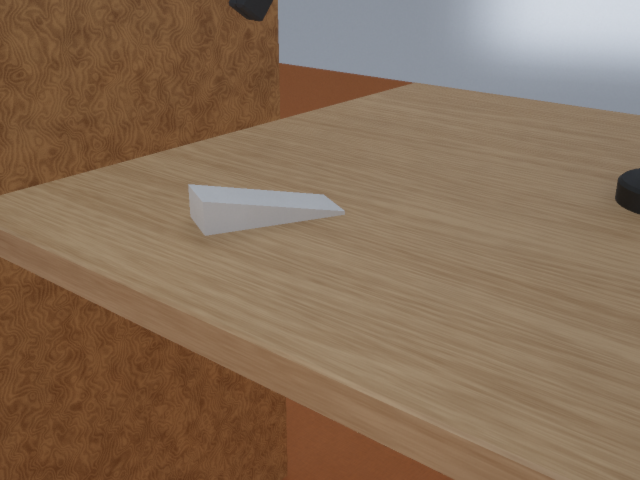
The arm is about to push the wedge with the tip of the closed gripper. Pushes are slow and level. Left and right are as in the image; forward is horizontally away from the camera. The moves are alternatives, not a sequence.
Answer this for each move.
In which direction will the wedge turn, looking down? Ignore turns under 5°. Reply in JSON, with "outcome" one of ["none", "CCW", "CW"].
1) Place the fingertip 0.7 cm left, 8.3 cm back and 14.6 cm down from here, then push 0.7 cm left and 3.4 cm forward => {"outcome": "CW"}
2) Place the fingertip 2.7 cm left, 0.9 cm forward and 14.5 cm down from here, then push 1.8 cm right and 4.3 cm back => {"outcome": "CCW"}
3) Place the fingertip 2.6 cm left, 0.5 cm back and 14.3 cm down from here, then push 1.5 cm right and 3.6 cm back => {"outcome": "CCW"}
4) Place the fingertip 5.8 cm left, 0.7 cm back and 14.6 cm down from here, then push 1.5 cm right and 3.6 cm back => {"outcome": "CCW"}
